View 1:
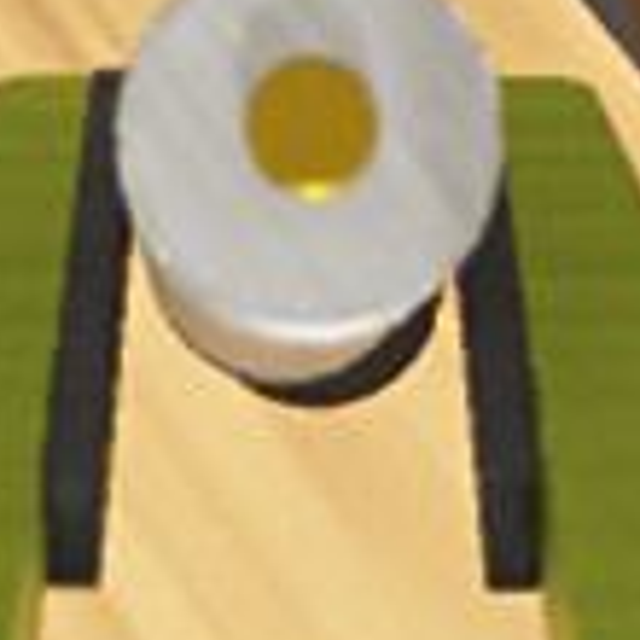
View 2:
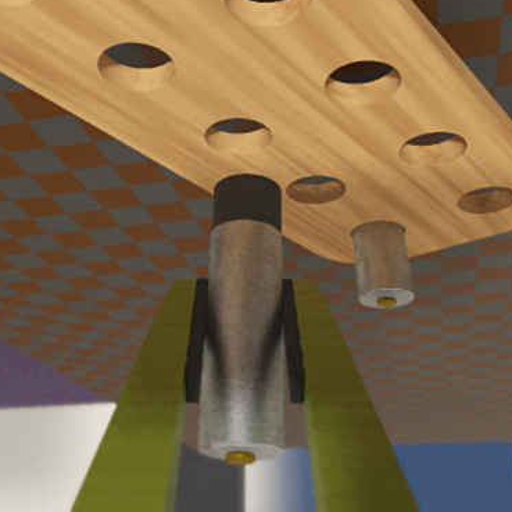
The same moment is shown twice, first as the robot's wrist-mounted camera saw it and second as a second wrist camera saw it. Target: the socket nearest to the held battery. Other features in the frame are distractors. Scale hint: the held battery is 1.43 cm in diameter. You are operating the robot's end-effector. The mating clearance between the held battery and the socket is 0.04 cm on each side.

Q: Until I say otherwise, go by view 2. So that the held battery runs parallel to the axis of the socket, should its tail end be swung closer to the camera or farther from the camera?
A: Farther
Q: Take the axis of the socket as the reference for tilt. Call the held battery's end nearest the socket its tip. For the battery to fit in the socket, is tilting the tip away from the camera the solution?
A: No
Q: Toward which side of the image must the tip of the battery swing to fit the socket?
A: Left
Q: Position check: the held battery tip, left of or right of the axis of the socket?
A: Right
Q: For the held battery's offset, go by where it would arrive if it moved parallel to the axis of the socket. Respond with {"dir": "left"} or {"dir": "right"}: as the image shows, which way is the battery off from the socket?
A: {"dir": "right"}
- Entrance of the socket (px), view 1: (315, 268)
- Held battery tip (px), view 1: (278, 242)
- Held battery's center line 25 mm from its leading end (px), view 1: (291, 195)
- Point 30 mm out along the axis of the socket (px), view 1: (319, 200)
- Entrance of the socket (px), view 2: (238, 137)
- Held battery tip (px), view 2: (247, 190)
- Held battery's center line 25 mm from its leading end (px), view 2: (244, 306)
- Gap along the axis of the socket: 13 mm
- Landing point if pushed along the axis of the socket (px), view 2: (247, 136)
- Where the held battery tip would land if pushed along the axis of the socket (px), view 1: (279, 269)
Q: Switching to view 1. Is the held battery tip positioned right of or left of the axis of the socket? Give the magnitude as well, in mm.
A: 2 mm left
